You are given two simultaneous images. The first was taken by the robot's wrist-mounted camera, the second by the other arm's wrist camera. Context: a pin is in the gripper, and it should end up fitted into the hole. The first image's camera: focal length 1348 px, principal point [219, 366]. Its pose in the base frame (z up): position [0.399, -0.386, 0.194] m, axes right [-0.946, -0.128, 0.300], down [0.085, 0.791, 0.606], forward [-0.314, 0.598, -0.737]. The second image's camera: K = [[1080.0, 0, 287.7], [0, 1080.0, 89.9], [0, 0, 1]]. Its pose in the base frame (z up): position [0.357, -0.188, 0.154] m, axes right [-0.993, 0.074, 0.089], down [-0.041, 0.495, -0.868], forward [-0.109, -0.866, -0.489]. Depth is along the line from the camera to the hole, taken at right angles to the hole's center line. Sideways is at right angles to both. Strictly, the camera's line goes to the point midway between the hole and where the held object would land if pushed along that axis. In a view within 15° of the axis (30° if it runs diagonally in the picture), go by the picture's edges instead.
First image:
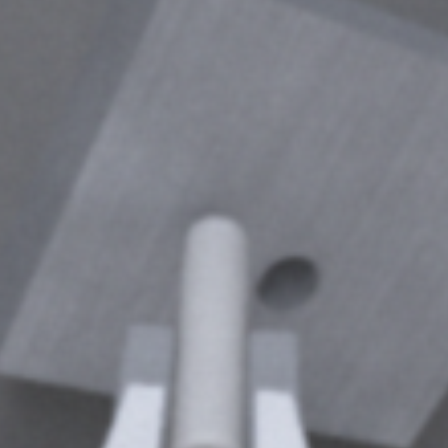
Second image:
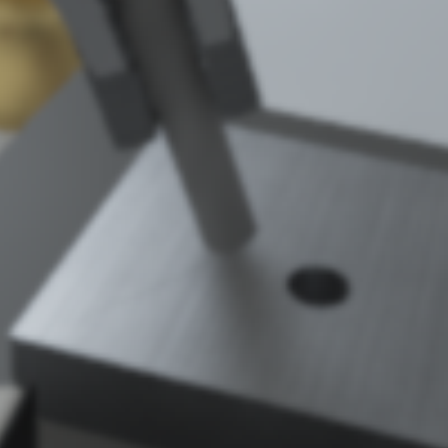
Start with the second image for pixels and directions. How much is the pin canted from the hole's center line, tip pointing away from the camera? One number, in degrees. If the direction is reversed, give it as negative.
4
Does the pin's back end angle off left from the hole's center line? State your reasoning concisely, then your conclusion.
Tip at [231, 239]
30 mm back along its center line: [165, 47]
If it were straight, that would be at [247, 36]
The difference has a component of 80.5 px left
At about 8.46 px/mm, that's 80.5 / 8.46 = 9.5 mm
Its back end leans asin(9.5 / 30) = 18° that way, so its tip points right
Answer: Yes
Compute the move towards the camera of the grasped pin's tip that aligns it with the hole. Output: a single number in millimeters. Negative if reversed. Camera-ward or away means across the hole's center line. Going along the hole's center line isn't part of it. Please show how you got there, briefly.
The second image: tip at [231, 239], hole at [318, 286]
The first image: tip at [216, 240], hole at [288, 284]
Let g be the gap along the axis, d the offset away from the second image's camera, and s the offset to the right in the second image
s ≈ -11.8 mm
In the second image it looks 4.4 mm out along the axis: 0.77 g + 0.63 d + 0.03 s = 4.4
In the first image it looks -8.9 mm out along the axis: 0.65 g - 0.57 d + 0.5 s = -8.9
Solving: g = 1.0 mm, d = 6.4 mm
Answer: 6.4
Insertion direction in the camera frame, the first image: [-0.30, -0.61, 0.74]
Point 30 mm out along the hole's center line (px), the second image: [345, 80]
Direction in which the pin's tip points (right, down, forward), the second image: [0.23, 0.83, 0.51]
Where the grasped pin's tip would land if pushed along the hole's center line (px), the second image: [231, 245]
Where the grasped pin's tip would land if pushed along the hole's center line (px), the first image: [214, 235]
